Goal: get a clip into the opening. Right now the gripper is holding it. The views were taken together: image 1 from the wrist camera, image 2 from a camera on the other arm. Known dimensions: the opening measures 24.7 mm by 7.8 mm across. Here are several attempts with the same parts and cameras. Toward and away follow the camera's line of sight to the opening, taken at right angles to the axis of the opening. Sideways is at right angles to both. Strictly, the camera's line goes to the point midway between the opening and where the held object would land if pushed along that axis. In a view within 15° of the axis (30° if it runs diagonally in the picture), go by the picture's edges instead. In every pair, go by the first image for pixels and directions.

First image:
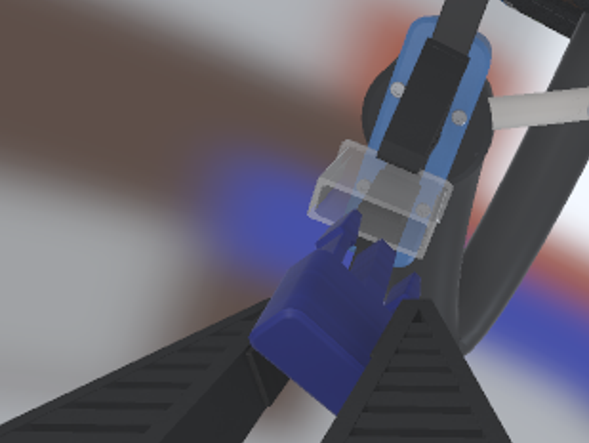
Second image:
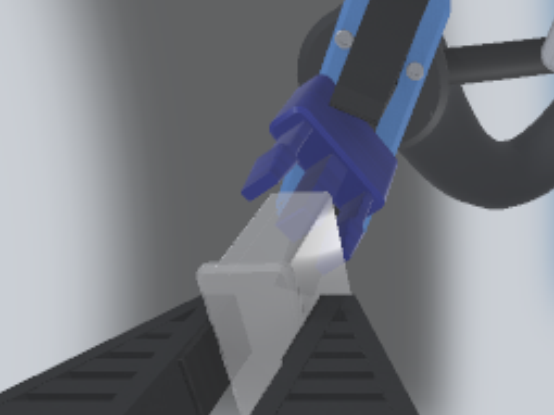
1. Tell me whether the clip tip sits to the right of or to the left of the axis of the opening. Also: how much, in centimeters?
0.43 cm right
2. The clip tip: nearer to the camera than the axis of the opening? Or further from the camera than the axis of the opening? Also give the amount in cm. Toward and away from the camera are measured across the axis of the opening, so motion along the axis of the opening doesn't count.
0.39 cm further
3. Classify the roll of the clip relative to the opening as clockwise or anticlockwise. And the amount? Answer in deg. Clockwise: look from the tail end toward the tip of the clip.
31 degrees clockwise
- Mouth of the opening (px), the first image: (372, 219)

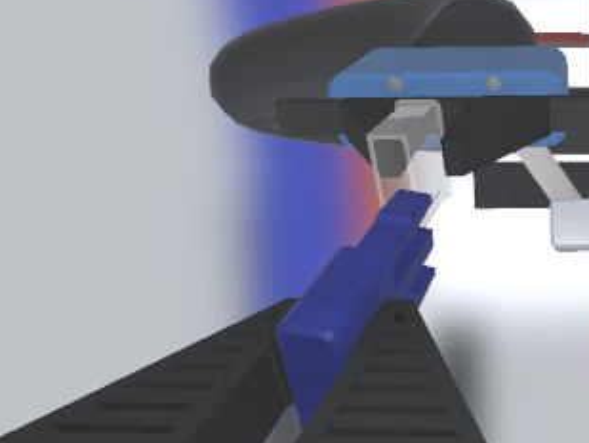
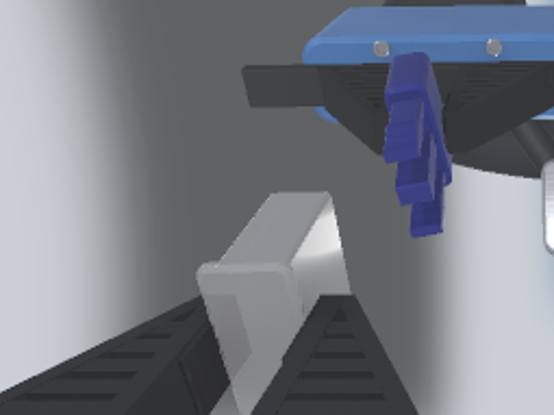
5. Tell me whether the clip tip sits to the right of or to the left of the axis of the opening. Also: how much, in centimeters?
1.40 cm right
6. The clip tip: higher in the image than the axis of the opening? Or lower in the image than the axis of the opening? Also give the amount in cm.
0.00 cm
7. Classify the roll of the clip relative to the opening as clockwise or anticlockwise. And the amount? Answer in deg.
8 degrees clockwise
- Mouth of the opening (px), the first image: (395, 185)

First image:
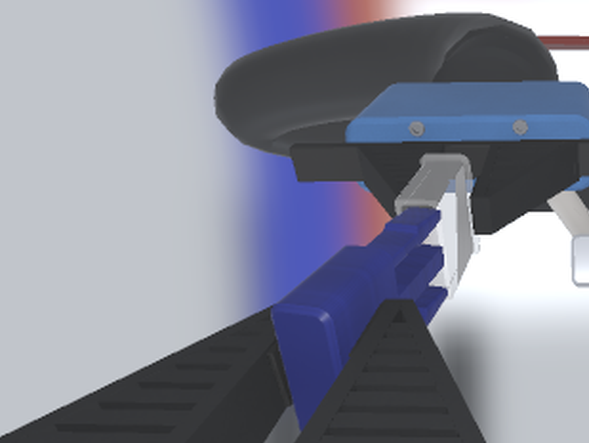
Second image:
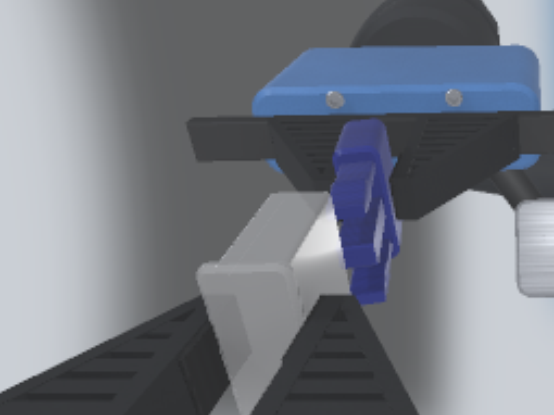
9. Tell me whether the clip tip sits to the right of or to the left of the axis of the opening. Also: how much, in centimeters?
0.10 cm right
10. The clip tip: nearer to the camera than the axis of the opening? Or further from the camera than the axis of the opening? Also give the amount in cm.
0.67 cm nearer
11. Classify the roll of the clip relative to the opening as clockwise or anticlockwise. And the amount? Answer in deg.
3 degrees clockwise
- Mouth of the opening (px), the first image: (424, 252)

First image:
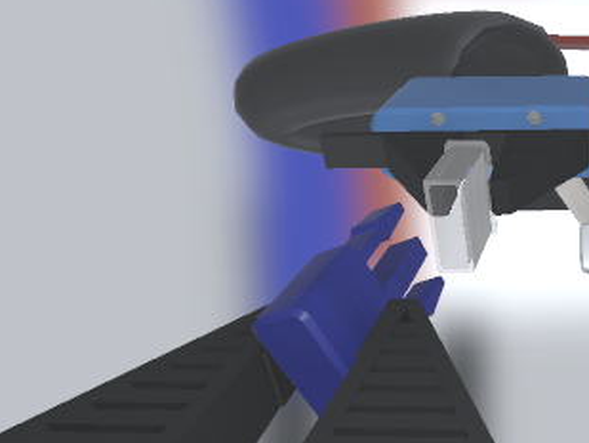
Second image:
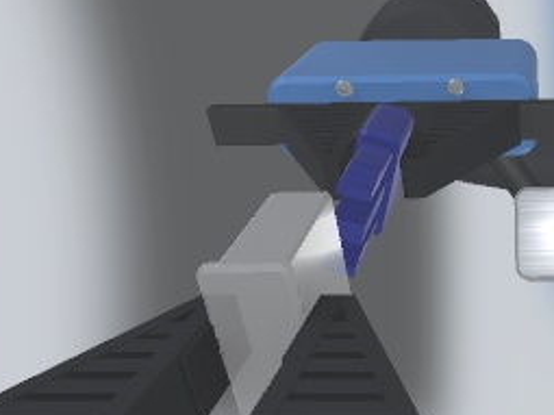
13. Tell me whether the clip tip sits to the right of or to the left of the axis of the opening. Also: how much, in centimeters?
0.56 cm left
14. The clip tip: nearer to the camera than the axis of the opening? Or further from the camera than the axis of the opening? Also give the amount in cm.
0.50 cm nearer
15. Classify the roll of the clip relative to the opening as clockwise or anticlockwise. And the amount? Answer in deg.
19 degrees anticlockwise
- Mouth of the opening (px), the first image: (449, 228)

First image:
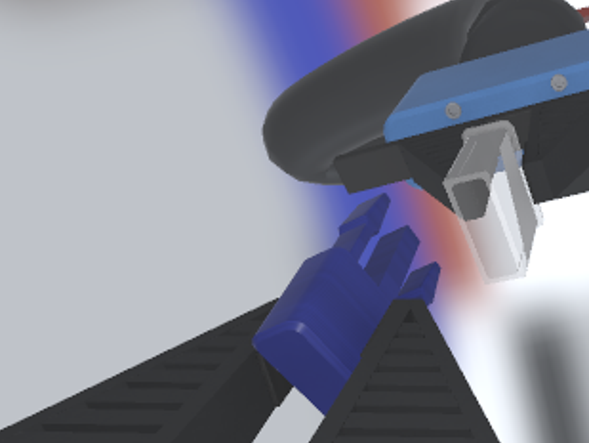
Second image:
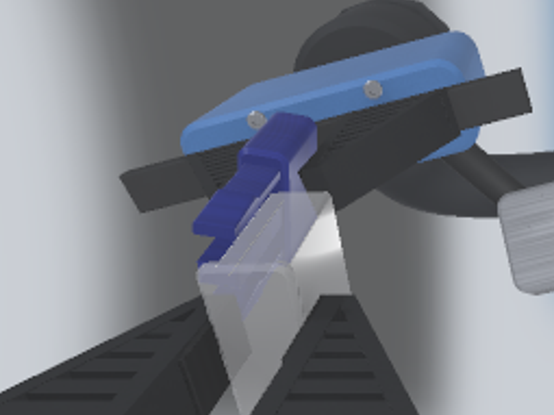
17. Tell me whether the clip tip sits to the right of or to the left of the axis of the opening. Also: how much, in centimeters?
1.61 cm left
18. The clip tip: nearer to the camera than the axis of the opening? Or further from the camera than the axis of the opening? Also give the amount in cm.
1.05 cm further
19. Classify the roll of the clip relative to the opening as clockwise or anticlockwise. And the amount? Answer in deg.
11 degrees anticlockwise
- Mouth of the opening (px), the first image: (486, 231)
